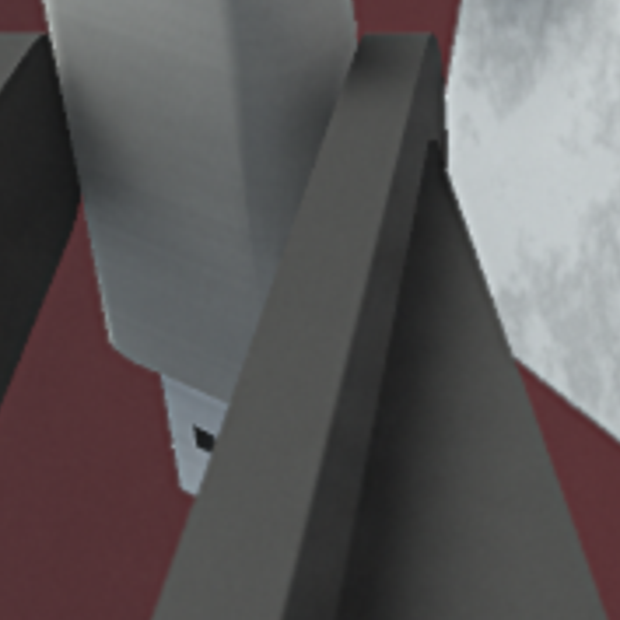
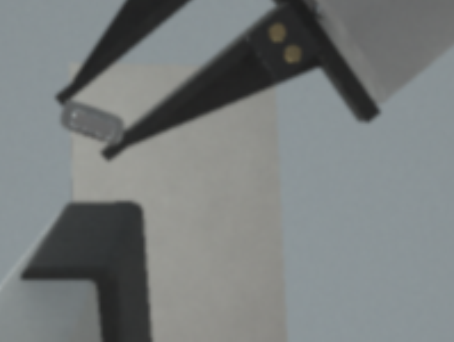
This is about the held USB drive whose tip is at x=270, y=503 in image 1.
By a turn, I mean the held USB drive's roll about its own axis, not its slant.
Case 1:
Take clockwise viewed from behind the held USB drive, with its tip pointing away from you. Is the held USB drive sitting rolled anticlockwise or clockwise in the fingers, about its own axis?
Clockwise
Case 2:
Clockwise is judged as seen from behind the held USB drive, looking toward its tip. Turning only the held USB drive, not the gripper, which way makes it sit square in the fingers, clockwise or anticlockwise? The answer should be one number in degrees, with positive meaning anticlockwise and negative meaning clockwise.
31.9
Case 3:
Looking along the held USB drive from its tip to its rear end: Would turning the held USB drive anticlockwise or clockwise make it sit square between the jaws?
Clockwise
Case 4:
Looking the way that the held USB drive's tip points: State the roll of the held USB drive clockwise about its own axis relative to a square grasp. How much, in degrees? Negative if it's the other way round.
31.9
